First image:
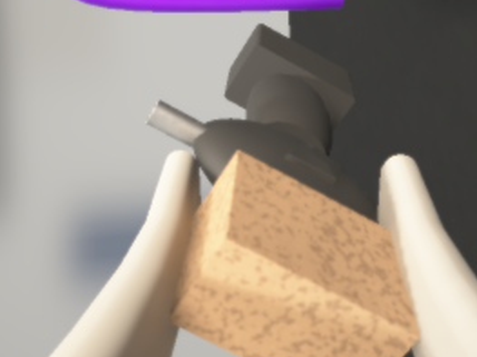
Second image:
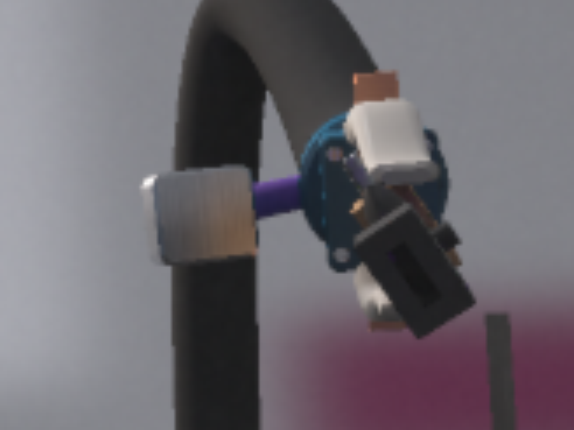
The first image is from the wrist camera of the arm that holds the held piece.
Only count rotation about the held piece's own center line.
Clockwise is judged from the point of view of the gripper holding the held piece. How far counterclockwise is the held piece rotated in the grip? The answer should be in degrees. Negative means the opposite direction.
-31
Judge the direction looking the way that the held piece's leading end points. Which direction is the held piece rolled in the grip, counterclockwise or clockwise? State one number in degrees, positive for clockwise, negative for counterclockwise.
31
